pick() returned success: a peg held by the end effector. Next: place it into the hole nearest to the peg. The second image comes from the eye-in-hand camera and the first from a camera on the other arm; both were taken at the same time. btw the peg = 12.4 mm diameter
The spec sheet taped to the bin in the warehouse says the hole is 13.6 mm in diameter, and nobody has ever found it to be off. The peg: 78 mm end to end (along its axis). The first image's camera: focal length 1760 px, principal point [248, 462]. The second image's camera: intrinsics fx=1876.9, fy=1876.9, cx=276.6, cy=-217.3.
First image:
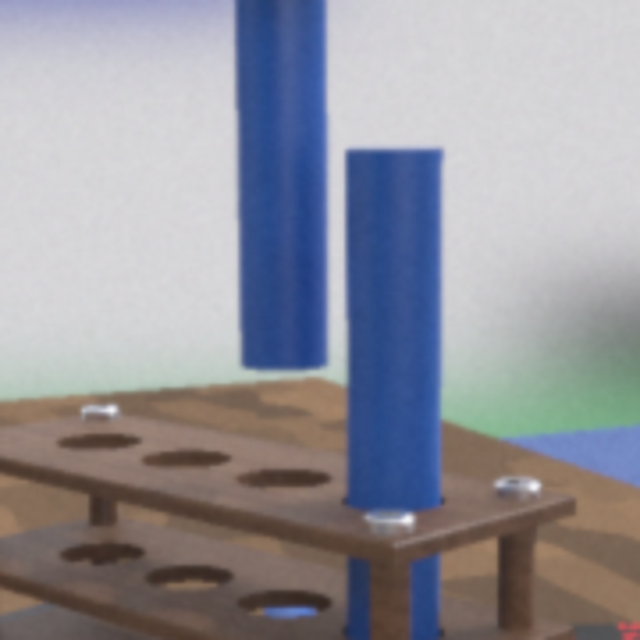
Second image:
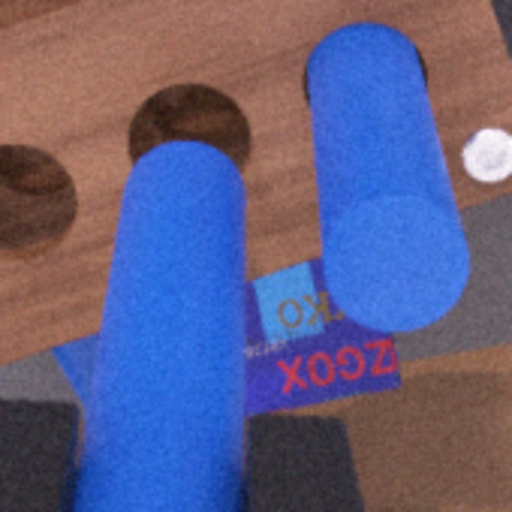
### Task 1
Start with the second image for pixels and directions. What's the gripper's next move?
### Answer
It's lined up and straight, so guide it straight in.
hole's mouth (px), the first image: [283, 478]
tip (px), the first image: [284, 364]
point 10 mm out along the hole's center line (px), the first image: [283, 407]
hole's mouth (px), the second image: [189, 142]
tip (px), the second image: [184, 199]
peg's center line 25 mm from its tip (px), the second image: [174, 313]
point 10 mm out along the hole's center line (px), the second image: [186, 178]
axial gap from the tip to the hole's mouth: 16 mm
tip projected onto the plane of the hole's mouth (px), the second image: [190, 140]
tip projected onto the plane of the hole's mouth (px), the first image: [285, 478]
